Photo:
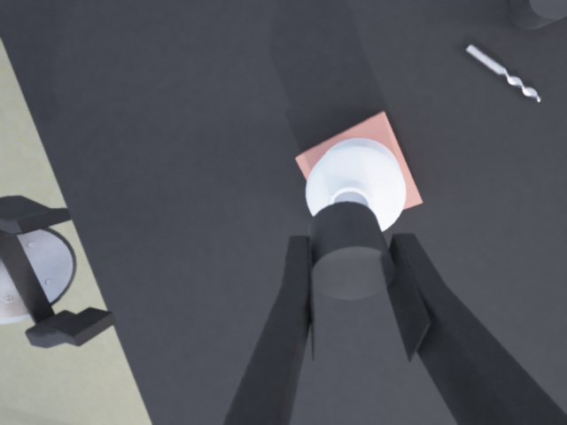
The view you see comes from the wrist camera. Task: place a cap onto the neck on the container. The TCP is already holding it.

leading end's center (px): [343, 228]
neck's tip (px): [350, 208]
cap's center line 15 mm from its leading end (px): [348, 254]
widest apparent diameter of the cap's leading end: 70 px
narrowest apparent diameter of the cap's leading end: 50 px
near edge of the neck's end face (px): [354, 188]
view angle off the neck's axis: 22 deg
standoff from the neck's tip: 39.9 mm
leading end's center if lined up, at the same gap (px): [343, 241]
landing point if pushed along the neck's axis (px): [350, 197]
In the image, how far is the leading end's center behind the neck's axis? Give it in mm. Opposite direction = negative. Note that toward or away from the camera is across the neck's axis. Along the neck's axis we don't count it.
-6.2
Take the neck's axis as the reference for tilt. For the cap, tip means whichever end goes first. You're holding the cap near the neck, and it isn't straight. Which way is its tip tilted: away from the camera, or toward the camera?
toward
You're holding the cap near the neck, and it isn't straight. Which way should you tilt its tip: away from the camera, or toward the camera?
away
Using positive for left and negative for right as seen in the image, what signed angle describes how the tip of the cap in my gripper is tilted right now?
16°
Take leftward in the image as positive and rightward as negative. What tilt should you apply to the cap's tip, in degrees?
-16°
